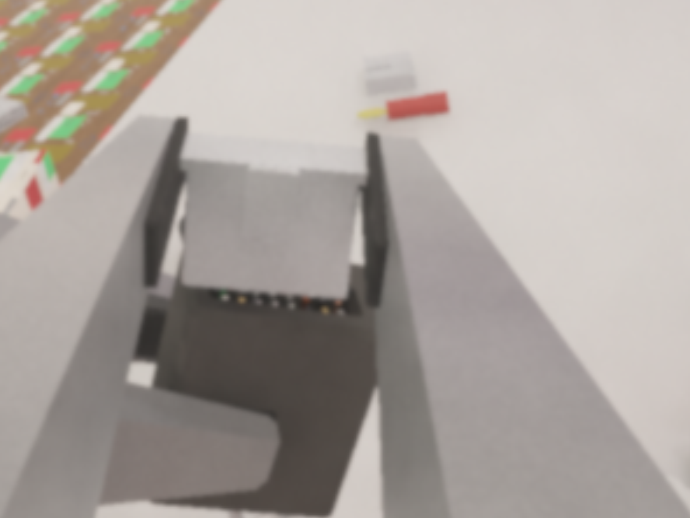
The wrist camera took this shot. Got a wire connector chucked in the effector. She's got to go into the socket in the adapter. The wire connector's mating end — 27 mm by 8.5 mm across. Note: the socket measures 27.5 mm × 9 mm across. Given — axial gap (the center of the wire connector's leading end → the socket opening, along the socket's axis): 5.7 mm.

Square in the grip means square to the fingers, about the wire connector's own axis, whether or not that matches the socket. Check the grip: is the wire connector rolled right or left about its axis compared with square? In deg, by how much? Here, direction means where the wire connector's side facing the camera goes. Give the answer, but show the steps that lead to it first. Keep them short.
Across its leading end, its midline runs from (184, 271) to (345, 285)
Square in the fingers, that would run from (184, 271) to (345, 285)
So it's rolled about 0°
Final answer: 0 degrees
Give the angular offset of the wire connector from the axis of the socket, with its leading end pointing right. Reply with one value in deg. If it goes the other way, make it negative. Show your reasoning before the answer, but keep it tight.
Leading end at (265, 278)
20 mm back along its center line: (273, 172)
If it were straight, that would be at (293, 173)
The difference has a component of 19.5 px left
At about 6.32 px/mm, that's 19.5 / 6.32 = 3.1 mm
Its rear end leans asin(3.1 / 20) = 9° that way, so its leading end points right
Final answer: 9
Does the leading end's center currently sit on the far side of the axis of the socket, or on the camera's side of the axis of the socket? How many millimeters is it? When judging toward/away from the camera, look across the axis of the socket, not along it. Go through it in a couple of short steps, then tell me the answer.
Leading end at (265, 278), socket at (284, 292)
Gap along the axis ≈ 5.7 mm
Pushed straight in, it lands at (257, 306)
Its miss has a component of 20.2 px towards the camera
Scale that way ≈ 3.15 px/mm
Offset = 20.2 / 3.15 = 6.4 mm
Final answer: 6.4 mm to the camera's side
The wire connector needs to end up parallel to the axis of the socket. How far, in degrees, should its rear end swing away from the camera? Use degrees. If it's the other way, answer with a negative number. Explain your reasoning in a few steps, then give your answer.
If it were straight, the wire connector would be seen about 59° from end-on
It's seen about 56° from end-on
Its rear end leans 59 - 56 = 3° towards the camera, so its leading end points away from the camera
Final answer: 3
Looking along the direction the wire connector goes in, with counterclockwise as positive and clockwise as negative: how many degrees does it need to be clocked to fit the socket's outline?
10°
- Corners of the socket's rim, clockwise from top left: (206, 268), (354, 288), (364, 317), (209, 297)
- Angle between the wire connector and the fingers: 90 degrees
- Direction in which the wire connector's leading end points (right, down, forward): [-0.07, 0.89, 0.46]
